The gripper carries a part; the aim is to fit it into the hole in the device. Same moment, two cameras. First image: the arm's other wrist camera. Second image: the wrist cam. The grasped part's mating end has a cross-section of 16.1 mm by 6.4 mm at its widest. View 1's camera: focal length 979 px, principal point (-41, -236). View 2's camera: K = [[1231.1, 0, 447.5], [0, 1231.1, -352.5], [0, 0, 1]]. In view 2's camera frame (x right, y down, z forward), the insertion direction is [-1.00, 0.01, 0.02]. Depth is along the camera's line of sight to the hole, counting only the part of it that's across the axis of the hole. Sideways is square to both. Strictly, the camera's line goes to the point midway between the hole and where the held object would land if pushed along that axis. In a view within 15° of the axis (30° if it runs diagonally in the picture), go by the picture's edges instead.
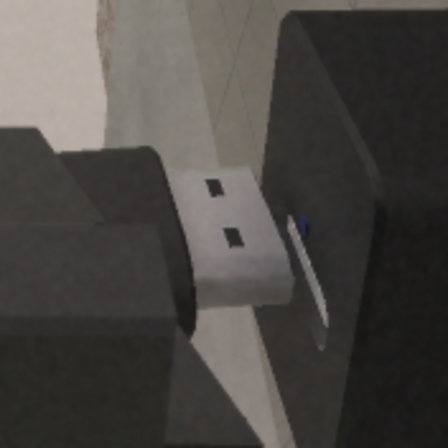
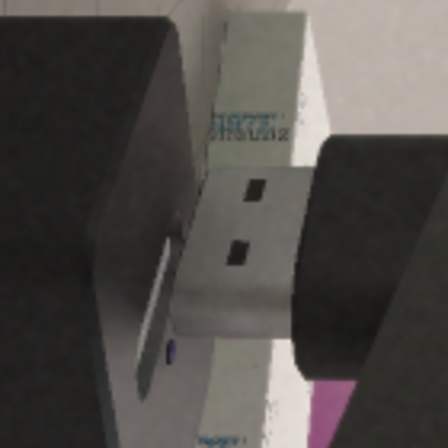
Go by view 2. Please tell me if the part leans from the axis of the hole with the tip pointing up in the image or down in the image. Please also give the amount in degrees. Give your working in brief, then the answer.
Tip at (194, 246)
10 mm back along its center line: (302, 248)
If it were straight, that would be at (303, 247)
The difference has a component of 1.3 px down in the image
At about 12.23 px/mm, that's 1.3 / 12.23 = 0.1 mm
Its rear end leans asin(0.1 / 10) = 1° that way, so its tip points up in the image
Final answer: 1° up

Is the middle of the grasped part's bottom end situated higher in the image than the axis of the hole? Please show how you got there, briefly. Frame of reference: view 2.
Tip at (194, 246), hole at (161, 301)
Gap along the axis ≈ 1.7 mm
Pushed straight in, it lands at (175, 246)
Its miss has a component of 55.1 px up in the image
Scale that way ≈ 12.6 px/mm
Offset = 55.1 / 12.6 = 4.4 mm
Final answer: yes

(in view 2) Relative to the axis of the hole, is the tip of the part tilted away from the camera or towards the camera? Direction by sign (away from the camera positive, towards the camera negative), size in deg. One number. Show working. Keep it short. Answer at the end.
If it were straight, the part would be seen about 78° from end-on
It's seen about 75° from end-on
Its rear end leans 78 - 75 = 3° towards the camera, so its tip points away from the camera
Final answer: 3

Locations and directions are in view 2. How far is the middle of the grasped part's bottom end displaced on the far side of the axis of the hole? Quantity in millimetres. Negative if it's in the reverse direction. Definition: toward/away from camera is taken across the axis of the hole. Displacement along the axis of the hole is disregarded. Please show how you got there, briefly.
View 2: tip at (194, 246), hole at (161, 301)
View 1: tip at (268, 230), hole at (299, 269)
Let g be the gap along the axis, d the offset away from view 2's camera, and s the offset downward in view 2
s ≈ -4.4 mm
In view 2 it looks 2.5 mm out along the axis: 0.97 g + 0.23 d = 2.5
In view 1 it looks -3.9 mm across the axis (down is positive): -0.99 d + 0.12 s = -3.9
Solving: g = 1.8 mm, d = 3.4 mm
Final answer: 3.4
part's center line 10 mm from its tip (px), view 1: (180, 236)
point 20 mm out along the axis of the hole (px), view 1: (114, 271)
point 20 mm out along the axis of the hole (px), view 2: (390, 302)
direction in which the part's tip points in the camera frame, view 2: [-1.00, 0.02, 0.07]
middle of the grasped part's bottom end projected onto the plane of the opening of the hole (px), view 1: (283, 230)
